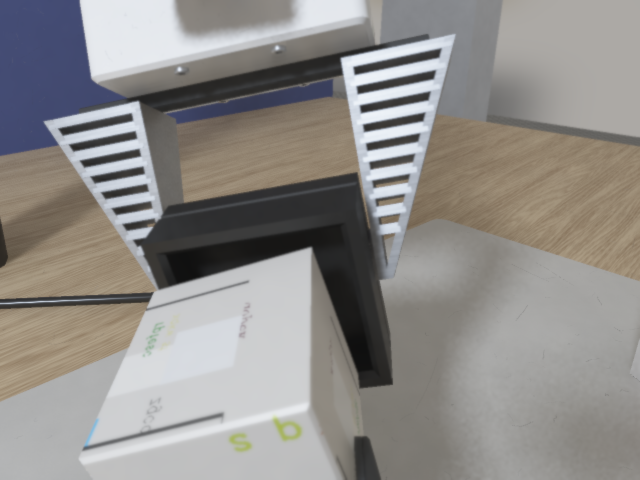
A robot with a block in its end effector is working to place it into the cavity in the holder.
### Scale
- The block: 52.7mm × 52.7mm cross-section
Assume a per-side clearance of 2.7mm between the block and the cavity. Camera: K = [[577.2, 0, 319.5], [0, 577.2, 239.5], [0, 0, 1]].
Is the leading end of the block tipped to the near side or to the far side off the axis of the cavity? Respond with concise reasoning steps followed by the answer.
Leading end at (260, 333)
50 mm back along its center line: (244, 450)
If it were straight, that would be at (229, 452)
The difference has a component of 4.9 px to the near side
At about 2.66 px/mm, that's 4.9 / 2.66 = 1.8 mm
Its tail end leans asin(1.8 / 50) = 2° that way, so its leading end points to the far side
=> far side
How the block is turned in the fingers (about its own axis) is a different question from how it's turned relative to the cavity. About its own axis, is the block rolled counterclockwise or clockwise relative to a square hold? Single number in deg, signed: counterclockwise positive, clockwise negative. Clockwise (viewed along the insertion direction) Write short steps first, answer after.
Across its leading end, its midline runs from (190, 351) to (332, 313)
Square in the fingers, that would run from (185, 335) to (336, 330)
So it's rolled about 16° counterclockwise
=> 16
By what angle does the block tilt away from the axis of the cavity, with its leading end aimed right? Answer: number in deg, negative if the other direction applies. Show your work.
Leading end at (260, 333)
50 mm back along its center line: (244, 450)
If it were straight, that would be at (229, 452)
The difference has a component of 14.6 px right
At about 3.86 px/mm, that's 14.6 / 3.86 = 3.8 mm
Its tail end leans asin(3.8 / 50) = 4° that way, so its leading end points left
=> -4
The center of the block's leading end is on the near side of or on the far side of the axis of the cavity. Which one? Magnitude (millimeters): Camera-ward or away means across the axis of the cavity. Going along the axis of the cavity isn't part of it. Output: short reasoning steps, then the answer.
Leading end at (260, 333), cavity at (273, 318)
Gap along the axis ≈ 3.2 mm
Pushed straight in, it lands at (262, 327)
Its miss has a component of 11.1 px to the far side
Scale that way ≈ 2.36 px/mm
Offset = 11.1 / 2.36 = 4.7 mm
=> 4.7 mm to the far side
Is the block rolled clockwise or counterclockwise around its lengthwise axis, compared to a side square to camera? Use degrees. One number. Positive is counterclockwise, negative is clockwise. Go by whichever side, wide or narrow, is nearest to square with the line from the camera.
26
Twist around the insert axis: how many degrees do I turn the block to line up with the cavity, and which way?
5°, clockwise
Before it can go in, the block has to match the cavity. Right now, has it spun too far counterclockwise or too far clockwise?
counterclockwise
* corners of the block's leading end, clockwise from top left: (159, 291), (309, 249), (353, 371), (218, 404)
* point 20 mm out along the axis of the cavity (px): (263, 357)
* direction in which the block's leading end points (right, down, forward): [-0.01, -0.46, 0.89]
